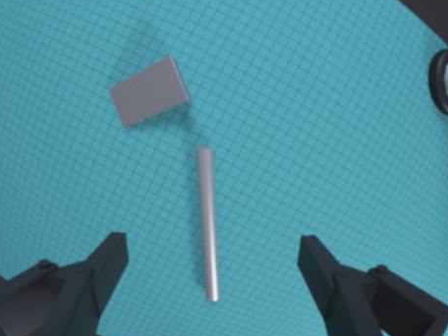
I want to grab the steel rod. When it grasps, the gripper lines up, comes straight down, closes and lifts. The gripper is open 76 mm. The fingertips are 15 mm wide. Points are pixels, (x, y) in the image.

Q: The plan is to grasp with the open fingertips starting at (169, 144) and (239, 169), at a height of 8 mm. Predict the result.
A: It swings in the fingers, since they grip too far from its center of mass.
